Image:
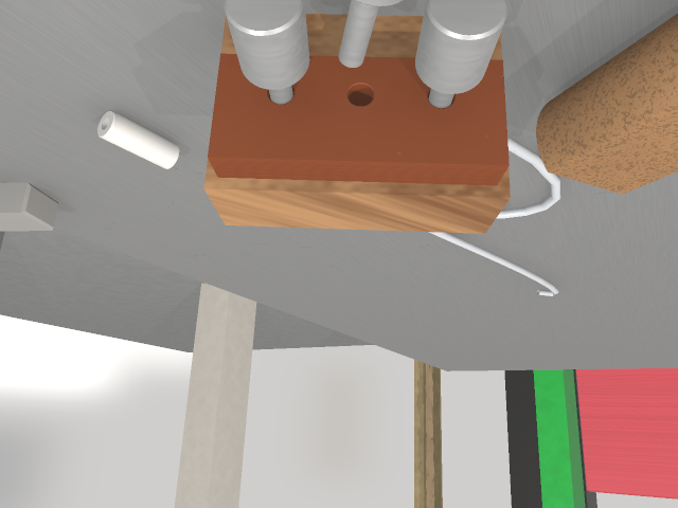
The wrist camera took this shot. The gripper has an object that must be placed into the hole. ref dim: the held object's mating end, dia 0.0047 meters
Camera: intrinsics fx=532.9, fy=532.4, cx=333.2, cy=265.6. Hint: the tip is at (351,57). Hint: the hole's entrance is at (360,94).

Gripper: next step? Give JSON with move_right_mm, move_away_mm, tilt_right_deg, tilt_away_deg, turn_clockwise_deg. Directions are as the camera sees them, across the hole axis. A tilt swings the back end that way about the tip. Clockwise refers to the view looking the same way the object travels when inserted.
{"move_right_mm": 2.1, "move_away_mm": -0.6, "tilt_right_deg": -10, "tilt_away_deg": -6, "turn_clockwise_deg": 0}

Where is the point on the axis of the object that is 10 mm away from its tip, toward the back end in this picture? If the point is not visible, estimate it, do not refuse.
(362,14)

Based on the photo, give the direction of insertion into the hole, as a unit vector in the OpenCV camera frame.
[0.02, 0.30, 0.96]

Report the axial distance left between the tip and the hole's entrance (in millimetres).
10.4

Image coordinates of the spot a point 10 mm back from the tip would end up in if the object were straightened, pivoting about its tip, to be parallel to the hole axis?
(351,18)

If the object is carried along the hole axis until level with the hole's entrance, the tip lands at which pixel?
(350,91)
